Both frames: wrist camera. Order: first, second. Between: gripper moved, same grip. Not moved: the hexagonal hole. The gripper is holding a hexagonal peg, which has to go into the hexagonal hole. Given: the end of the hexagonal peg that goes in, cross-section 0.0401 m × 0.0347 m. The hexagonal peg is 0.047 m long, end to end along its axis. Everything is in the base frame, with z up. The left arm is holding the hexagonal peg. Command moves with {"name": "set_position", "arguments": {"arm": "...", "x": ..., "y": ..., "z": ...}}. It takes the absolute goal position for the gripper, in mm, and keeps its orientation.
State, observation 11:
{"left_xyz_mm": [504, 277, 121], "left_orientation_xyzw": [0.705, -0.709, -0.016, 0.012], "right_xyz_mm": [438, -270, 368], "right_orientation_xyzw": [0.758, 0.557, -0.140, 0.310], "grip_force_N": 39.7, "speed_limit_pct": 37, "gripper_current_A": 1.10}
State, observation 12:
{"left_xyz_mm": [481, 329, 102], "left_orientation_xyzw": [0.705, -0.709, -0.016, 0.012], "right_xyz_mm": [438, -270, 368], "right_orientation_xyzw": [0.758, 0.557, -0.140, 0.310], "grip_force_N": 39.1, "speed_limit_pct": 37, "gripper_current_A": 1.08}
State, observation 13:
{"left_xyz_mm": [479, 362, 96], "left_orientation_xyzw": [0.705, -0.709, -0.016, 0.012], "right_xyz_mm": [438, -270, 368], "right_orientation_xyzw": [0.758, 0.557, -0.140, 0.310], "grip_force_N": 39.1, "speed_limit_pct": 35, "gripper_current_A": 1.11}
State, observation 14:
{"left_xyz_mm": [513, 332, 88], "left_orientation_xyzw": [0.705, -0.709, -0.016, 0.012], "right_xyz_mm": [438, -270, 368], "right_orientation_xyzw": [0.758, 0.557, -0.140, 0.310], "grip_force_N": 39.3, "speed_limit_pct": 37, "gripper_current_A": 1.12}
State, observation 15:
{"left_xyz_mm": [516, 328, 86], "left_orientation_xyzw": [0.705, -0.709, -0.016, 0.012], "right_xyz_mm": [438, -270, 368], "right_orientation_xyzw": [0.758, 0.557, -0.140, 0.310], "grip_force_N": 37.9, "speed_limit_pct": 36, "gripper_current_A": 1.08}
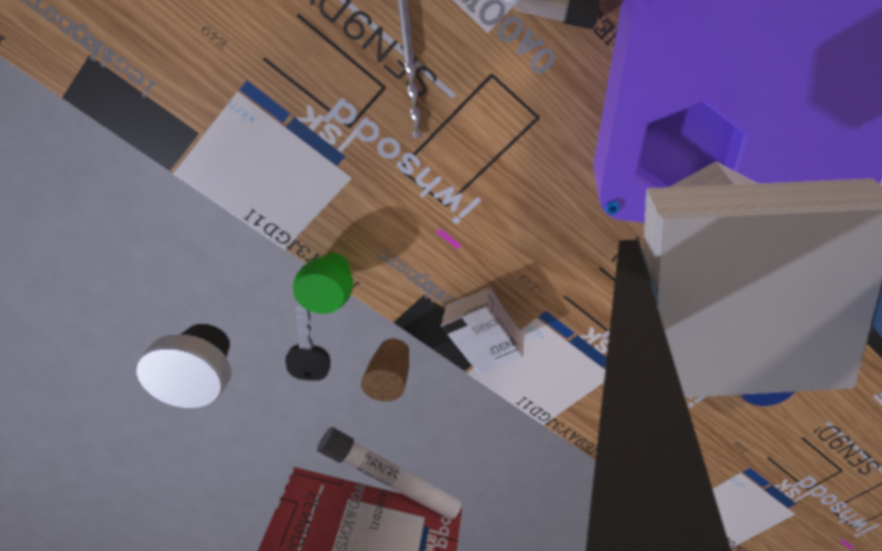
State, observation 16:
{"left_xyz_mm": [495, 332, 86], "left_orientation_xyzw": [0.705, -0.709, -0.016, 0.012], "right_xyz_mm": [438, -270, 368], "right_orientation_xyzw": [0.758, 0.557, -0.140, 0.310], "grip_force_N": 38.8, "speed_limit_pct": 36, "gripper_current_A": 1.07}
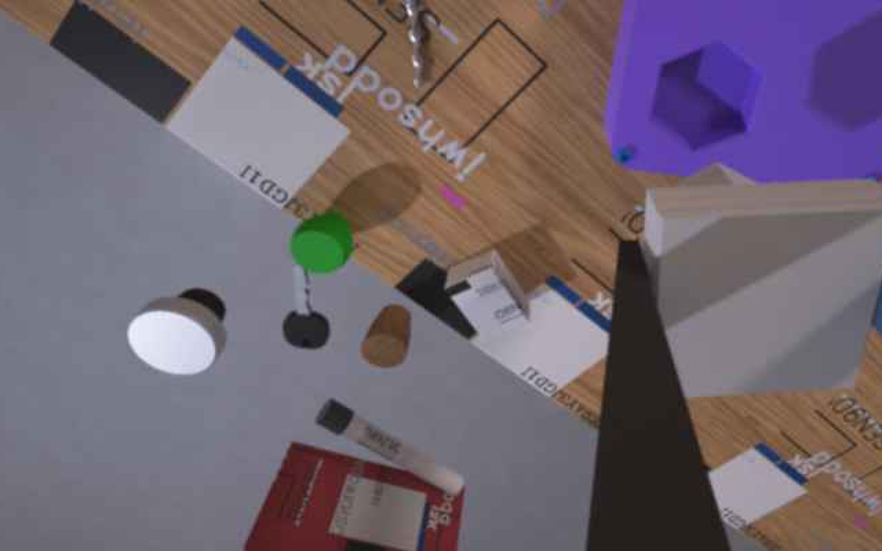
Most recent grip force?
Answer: 38.8 N
